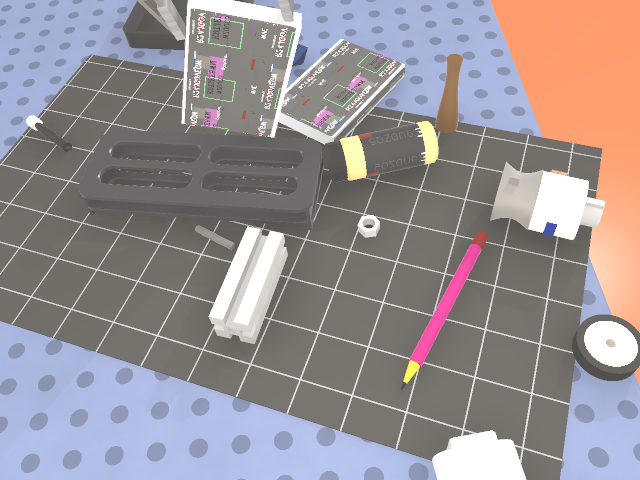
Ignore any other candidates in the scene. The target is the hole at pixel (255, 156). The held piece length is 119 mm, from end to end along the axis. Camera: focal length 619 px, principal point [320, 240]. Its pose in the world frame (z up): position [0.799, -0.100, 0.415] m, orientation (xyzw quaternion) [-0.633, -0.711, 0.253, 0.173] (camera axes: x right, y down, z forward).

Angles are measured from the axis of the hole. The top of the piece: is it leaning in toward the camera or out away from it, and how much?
In toward the camera, 9.4 degrees
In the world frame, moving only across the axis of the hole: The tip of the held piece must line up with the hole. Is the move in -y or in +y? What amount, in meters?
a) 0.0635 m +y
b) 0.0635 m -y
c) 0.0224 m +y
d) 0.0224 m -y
c
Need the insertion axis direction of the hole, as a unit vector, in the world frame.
[0.00, 0.00, -1.00]
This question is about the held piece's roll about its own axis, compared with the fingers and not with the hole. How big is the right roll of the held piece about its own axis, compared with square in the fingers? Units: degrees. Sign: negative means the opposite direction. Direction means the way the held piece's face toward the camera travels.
-4.7
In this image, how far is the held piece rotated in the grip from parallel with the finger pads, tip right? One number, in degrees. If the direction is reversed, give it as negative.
-21.0
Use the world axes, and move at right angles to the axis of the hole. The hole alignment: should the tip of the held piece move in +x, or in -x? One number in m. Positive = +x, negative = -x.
0.0136
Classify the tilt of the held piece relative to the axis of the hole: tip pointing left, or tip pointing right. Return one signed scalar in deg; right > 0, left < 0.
-15.1
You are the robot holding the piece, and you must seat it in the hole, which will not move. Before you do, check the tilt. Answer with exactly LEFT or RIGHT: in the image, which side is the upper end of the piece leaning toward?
RIGHT
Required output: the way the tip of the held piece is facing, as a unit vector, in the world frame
[-0.05, -0.30, -0.95]
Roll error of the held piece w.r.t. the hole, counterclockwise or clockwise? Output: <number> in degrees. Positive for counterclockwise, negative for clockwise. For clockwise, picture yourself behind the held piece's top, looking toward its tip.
7.7
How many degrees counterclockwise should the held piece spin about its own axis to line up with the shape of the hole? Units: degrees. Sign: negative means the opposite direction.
-7.7
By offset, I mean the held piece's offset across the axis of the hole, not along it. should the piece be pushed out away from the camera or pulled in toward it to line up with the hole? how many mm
pulled in toward the camera, 21.0 mm
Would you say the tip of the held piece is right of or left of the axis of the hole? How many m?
0.0156 m left
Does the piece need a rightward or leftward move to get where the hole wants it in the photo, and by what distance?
Rightward, 15.6 mm
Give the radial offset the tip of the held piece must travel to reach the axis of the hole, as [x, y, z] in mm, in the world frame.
[13.6, 22.4, 0.0]
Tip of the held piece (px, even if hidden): [228, 123]
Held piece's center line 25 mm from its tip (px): [231, 103]
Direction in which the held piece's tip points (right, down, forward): [-0.22, 0.49, 0.84]
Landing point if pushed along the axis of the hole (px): [233, 143]
